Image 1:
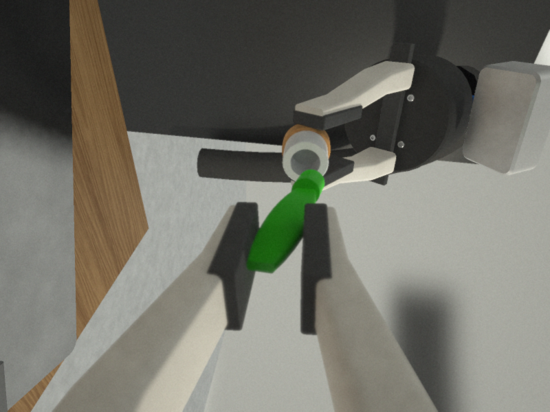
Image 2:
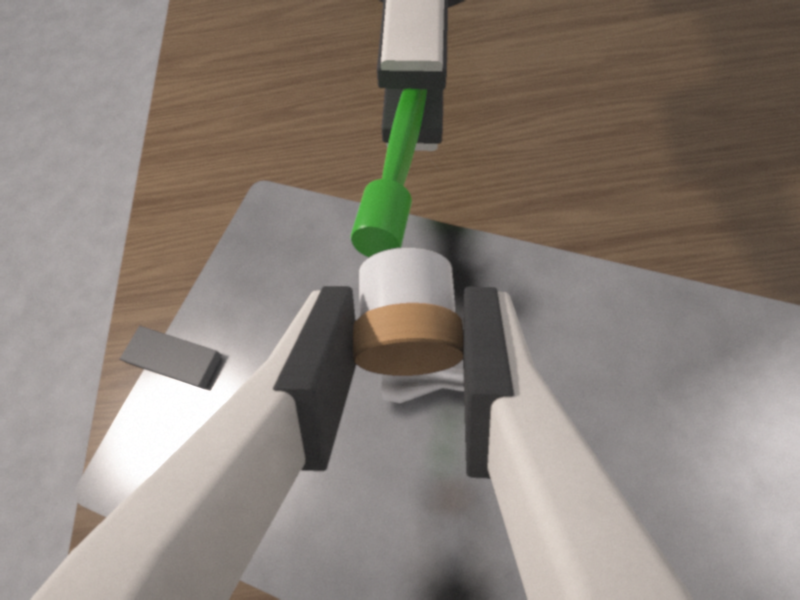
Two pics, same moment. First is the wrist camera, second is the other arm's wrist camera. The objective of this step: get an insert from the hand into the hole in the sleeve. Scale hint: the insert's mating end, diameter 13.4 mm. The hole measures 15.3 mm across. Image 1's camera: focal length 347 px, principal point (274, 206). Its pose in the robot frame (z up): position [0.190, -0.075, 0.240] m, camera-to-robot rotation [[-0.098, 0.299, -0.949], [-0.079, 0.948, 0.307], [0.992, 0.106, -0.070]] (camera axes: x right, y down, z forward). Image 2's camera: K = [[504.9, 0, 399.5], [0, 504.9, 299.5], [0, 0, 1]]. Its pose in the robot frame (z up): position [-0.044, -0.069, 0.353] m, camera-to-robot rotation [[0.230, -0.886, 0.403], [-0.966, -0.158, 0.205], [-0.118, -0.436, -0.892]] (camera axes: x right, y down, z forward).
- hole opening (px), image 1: (305, 163)
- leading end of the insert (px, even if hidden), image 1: (311, 181)
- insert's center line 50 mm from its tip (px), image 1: (288, 219)
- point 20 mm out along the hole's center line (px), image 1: (304, 182)
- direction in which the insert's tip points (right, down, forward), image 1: [0.26, -0.34, 0.90]
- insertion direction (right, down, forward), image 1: [0.10, -0.54, 0.84]
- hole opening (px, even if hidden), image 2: (405, 270)
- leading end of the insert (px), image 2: (375, 243)
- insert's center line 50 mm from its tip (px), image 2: (408, 123)
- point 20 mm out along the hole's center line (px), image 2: (402, 206)
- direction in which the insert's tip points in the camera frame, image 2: [-0.18, 0.81, -0.56]
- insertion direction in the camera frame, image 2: [0.04, 0.90, -0.43]
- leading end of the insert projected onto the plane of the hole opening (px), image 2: (375, 265)
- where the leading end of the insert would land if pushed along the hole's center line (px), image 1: (311, 176)
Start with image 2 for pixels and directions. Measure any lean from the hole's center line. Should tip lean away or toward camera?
away
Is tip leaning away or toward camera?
toward
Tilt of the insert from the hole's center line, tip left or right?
left
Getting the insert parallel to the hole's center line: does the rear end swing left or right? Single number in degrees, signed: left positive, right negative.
+12
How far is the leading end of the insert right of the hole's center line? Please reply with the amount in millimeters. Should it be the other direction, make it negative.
-7.4
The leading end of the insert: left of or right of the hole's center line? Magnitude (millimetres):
left, 7.4 mm
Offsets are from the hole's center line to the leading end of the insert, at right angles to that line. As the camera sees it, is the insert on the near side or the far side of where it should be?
the near side
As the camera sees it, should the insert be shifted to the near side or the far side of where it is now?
the far side
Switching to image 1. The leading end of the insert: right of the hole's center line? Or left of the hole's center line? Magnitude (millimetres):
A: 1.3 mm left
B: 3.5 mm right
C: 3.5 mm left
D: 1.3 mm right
B
